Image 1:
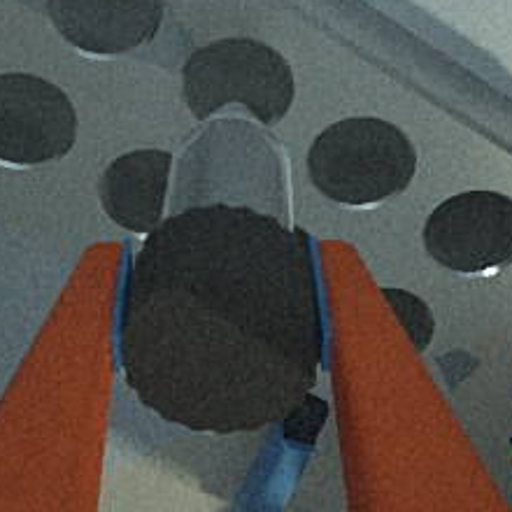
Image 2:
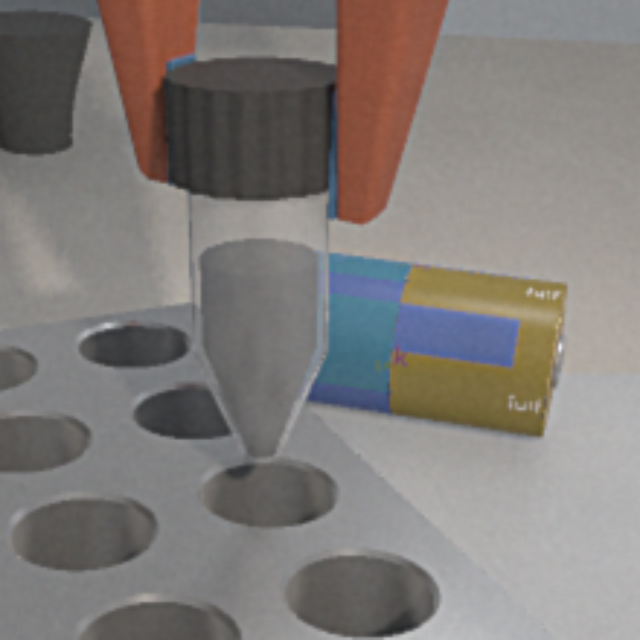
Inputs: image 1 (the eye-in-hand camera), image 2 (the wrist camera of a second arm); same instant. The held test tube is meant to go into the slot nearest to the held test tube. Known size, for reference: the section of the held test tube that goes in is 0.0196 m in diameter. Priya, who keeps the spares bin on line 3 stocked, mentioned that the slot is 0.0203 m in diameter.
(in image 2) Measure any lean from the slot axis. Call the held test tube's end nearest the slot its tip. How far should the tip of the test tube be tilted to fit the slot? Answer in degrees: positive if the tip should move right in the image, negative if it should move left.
-2°
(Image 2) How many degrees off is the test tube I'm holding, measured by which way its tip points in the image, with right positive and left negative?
2°
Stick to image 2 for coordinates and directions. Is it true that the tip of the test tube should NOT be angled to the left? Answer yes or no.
no
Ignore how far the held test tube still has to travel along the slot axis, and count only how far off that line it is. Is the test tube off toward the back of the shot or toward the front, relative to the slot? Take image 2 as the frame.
Toward the front
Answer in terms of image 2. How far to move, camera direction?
1.0 mm away from the camera.
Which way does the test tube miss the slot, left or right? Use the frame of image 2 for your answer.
left
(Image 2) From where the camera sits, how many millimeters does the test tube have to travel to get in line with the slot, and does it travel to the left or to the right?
1.1 mm, to the right
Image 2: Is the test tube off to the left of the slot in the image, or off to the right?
It's off to the left.
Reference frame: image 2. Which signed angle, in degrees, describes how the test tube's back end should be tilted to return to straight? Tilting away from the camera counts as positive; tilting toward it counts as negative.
-2°
